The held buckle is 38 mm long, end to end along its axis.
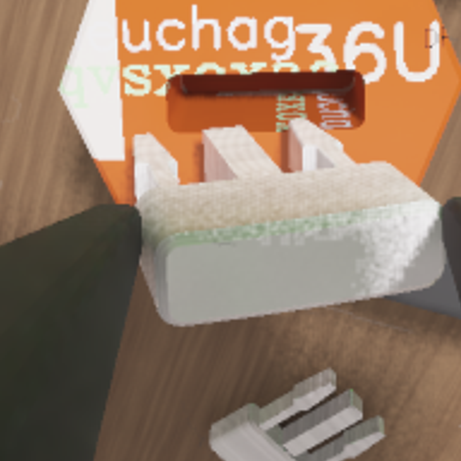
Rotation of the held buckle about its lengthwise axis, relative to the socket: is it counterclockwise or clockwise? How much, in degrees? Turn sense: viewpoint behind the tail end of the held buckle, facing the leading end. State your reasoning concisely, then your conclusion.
Across its leading end, its midline runs from [134, 160] to [307, 142]
Matched to the socket, that would run from [134, 161] to [307, 142]
So it's rolled about 0°
So: 0 deg
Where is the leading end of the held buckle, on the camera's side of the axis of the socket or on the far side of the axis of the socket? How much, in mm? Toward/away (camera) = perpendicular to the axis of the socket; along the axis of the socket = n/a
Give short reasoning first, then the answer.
Leading end at [222, 152], socket at [265, 102]
Gap along the axis ≈ 8.7 mm
Pushed straight in, it lands at [225, 132]
Its miss has a component of 35.0 px away from the camera
Scale that way ≈ 6.87 px/mm
Offset = 35.0 / 6.87 = 5.1 mm
So: Far side, 5.1 mm
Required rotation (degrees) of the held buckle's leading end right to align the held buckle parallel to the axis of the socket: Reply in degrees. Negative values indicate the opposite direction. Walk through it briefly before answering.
Leading end at [222, 152]
30 mm back along its center line: [287, 238]
If it were straight, that would be at [206, 242]
The difference has a component of 80.1 px right
At about 9.66 px/mm, that's 80.1 / 9.66 = 8.3 mm
Its tail end leans asin(8.3 / 30) = 16° that way, so its leading end points left
So: 16
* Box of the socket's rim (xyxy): [164, 69, 365, 133]
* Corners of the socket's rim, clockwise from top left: [164, 74], [364, 69], [365, 128], [168, 133]
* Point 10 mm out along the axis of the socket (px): [264, 122]
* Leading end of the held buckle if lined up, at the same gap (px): [264, 120]
